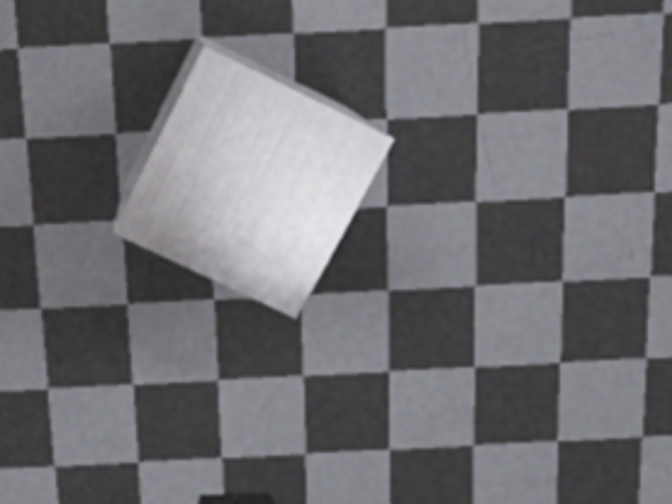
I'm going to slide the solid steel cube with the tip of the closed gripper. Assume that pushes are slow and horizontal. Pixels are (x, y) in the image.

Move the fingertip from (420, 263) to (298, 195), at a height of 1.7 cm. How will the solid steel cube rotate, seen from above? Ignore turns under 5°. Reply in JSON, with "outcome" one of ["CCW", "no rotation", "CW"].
{"outcome": "no rotation"}
